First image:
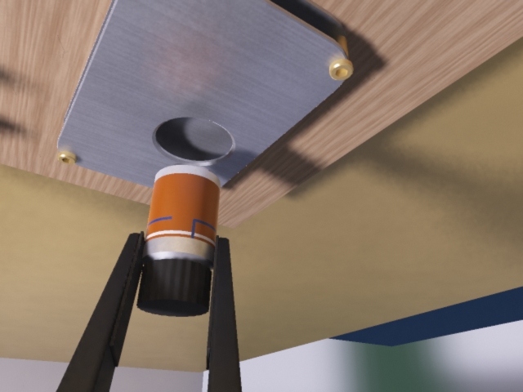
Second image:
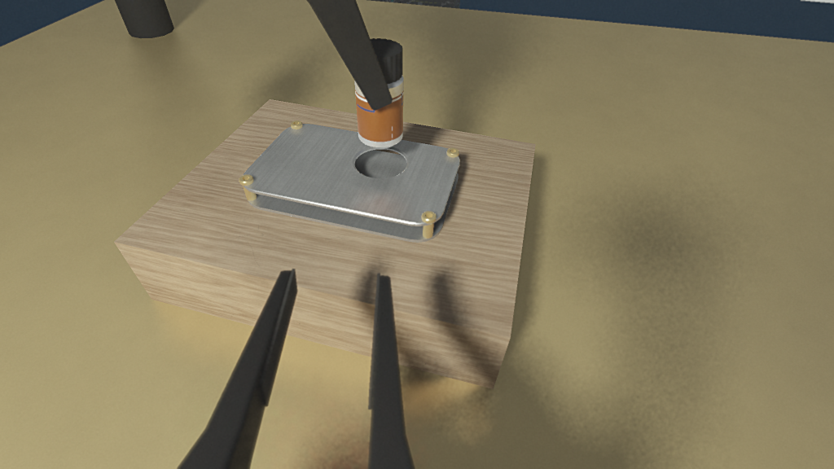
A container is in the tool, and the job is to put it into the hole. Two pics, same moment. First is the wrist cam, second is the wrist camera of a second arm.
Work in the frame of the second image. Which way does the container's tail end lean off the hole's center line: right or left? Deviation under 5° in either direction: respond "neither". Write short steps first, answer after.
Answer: Leading end at (380, 138)
30 mm back along its center line: (379, 82)
If it were straight, that would be at (378, 82)
The difference has a component of 0.3 px right
At about 2.14 px/mm, that's 0.3 / 2.14 = 0.1 mm
Its tail end leans asin(0.1 / 30) = 0° that way
=> neither
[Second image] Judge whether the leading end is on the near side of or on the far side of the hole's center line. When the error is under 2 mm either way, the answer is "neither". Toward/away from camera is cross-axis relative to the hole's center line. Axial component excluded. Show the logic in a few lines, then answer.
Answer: The second image: leading end at (380, 138), hole at (380, 161)
The first image: leading end at (188, 177), hole at (194, 143)
Let g be the gap along the axis, d the offset away from the second image's camera, and s the offset to the right in the second image
s ≈ 0.3 mm
In the second image it looks 11.6 mm out along the axis: 0.82 g + 0.57 d = 11.6
In the first image it looks -0.6 mm across the axis (right is positive): 1.0 d - 0.05 s = -0.6
Solving: g = 14.6 mm, d = -0.6 mm
=> neither
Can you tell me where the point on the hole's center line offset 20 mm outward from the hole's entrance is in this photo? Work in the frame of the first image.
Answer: (188, 190)
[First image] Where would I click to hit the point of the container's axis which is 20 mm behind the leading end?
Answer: (182, 229)
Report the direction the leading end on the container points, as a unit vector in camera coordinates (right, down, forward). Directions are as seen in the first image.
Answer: [0.02, -0.88, 0.48]
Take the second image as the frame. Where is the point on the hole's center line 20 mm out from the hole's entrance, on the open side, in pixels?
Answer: (379, 128)
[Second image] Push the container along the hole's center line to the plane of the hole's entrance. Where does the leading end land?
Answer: (381, 161)
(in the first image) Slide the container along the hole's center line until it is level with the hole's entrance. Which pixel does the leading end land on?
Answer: (192, 143)
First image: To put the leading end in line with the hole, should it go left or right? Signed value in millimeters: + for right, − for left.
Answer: +0.6
